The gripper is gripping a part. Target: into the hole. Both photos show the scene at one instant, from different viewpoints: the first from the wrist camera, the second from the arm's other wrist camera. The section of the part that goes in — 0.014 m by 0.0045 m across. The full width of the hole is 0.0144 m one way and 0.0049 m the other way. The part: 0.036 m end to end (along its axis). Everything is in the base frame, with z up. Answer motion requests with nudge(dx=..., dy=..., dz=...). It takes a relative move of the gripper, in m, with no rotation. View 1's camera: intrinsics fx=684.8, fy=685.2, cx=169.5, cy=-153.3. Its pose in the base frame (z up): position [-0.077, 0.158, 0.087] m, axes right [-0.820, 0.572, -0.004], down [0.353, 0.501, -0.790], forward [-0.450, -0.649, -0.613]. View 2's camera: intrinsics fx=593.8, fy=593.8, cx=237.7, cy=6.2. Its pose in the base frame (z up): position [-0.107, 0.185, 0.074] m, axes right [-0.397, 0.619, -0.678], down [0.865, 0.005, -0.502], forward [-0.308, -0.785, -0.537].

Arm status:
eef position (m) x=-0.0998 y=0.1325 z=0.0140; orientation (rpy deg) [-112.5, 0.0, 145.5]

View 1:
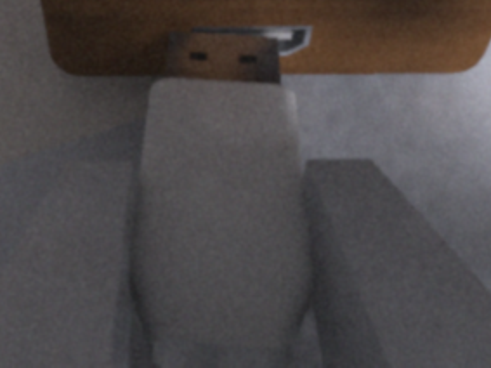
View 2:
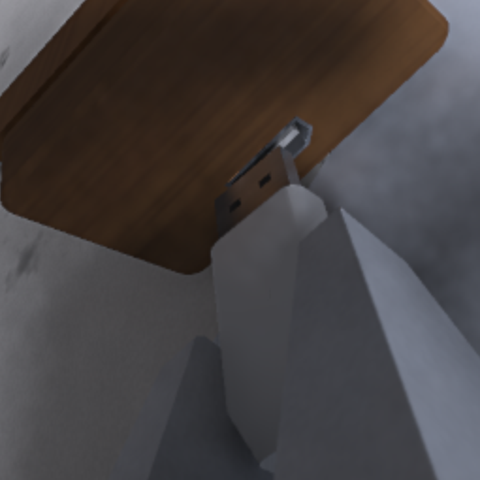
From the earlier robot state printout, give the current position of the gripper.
x=-0.0998 y=0.1325 z=0.0140
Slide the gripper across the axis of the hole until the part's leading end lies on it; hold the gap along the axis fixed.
nudge(dx=-0.0031, dy=0.0022, dz=-0.0005)
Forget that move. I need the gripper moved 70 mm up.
nudge(dx=0.0000, dy=0.0000, dz=0.0700)
